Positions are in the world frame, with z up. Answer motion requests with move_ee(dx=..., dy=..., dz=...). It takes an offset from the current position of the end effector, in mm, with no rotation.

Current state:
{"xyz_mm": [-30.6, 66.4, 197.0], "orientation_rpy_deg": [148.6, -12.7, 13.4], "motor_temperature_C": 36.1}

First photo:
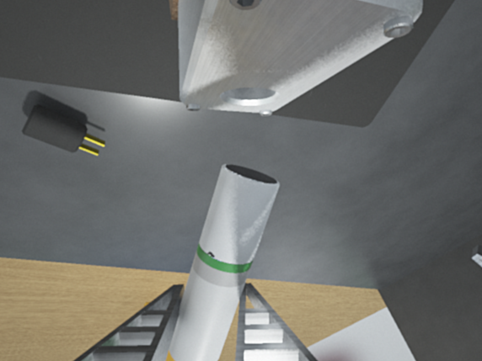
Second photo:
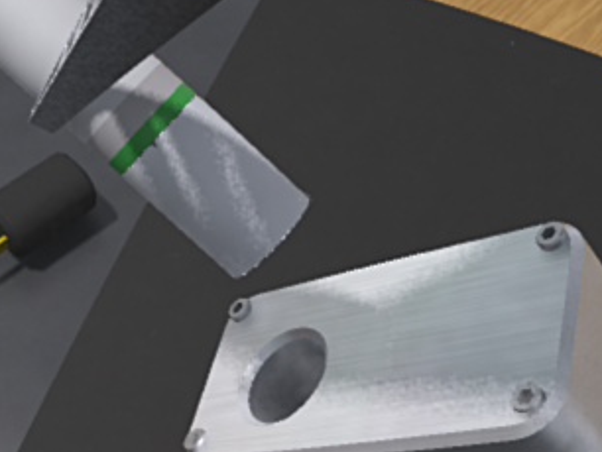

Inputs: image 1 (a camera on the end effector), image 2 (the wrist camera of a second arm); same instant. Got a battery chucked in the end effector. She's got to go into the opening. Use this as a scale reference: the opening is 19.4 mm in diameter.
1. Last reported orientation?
[148.6, -12.7, 13.4]

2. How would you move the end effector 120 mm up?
move_ee(dx=0.0, dy=0.0, dz=120.0)
